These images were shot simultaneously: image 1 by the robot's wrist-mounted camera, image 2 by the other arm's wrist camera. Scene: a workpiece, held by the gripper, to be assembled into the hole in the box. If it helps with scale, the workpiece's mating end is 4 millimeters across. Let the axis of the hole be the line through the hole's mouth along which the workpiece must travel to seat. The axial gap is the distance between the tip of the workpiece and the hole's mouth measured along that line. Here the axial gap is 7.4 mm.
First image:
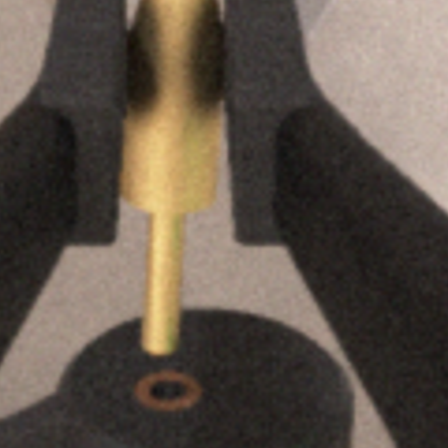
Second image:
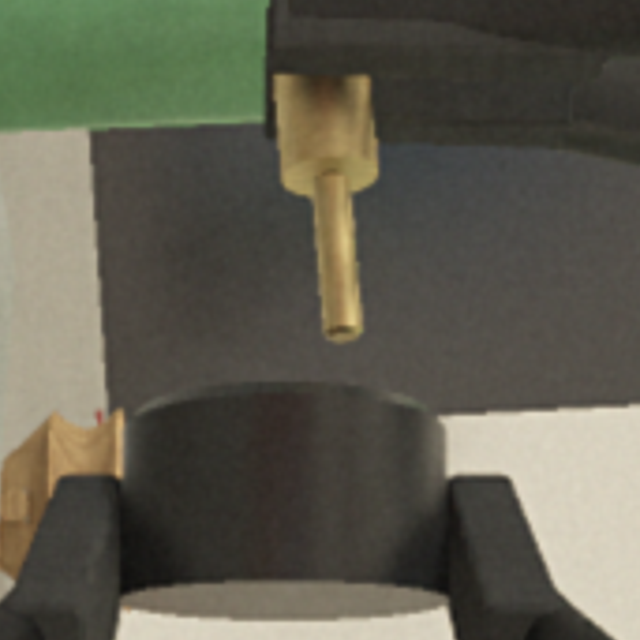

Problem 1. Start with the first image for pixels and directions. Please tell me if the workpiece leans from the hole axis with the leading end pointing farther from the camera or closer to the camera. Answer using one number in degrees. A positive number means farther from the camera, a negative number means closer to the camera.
-4
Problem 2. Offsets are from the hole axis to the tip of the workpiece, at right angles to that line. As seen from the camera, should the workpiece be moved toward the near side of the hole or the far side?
far
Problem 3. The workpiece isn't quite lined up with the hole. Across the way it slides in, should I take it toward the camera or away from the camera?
away
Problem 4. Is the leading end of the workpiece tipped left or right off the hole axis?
left
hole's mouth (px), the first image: (168, 390)
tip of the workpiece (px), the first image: (159, 349)
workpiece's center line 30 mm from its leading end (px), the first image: (174, 86)
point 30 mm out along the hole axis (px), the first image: (170, 146)
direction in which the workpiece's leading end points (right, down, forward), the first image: [-0.06, 0.97, 0.24]
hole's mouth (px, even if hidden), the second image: (311, 409)
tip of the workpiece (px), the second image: (343, 337)
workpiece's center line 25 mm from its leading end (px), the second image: (325, 116)
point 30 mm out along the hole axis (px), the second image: (310, 135)
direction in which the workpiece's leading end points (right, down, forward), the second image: [0.07, 0.97, -0.23]
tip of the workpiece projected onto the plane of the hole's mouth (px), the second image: (344, 407)
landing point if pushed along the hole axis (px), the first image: (159, 408)
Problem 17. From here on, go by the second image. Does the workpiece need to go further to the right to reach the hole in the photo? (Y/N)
N
